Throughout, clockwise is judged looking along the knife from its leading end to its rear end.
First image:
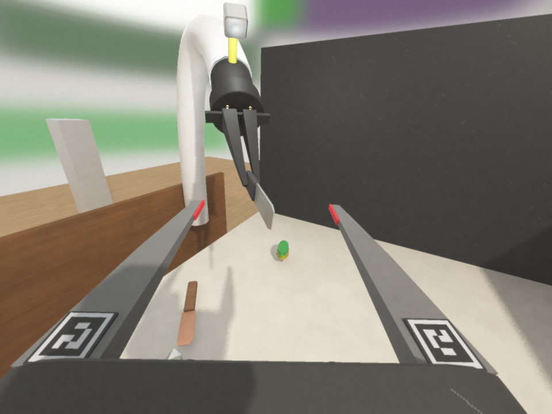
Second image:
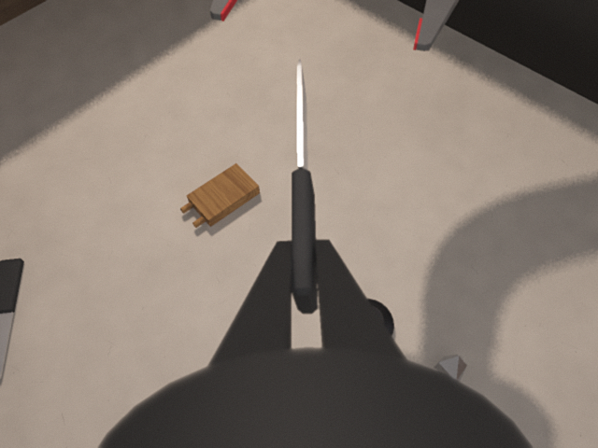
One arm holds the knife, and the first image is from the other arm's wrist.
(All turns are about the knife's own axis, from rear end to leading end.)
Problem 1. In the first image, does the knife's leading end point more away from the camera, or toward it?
toward

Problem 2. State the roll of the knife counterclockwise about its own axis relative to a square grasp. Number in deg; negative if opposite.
-6
